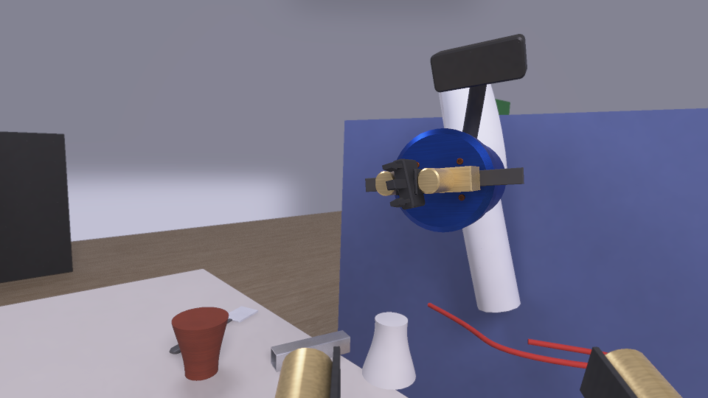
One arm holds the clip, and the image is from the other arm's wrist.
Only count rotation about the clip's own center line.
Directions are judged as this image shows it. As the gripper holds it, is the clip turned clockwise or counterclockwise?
Counterclockwise
